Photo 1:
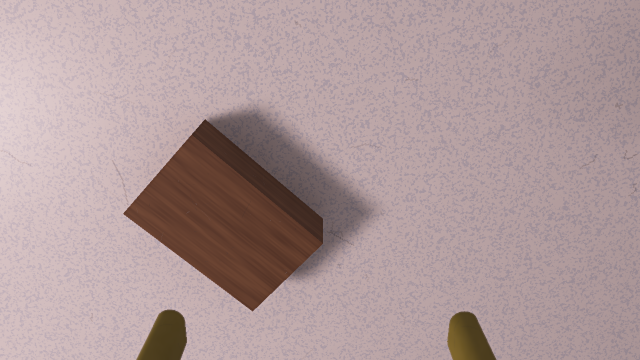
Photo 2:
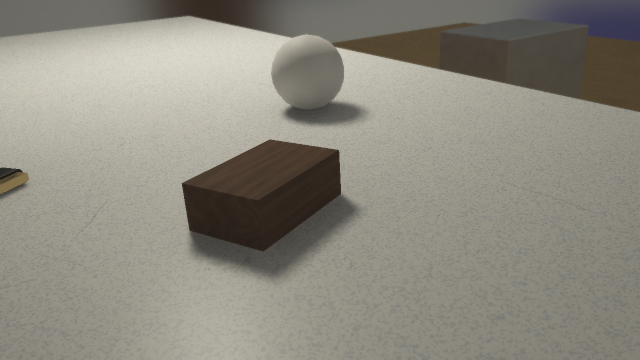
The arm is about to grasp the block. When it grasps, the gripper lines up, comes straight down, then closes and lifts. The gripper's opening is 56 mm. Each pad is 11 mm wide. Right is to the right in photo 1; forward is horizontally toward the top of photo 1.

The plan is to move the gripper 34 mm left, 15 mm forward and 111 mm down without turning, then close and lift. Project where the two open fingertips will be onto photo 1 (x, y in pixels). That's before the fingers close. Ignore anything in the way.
(165, 128) and (303, 129)

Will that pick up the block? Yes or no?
No
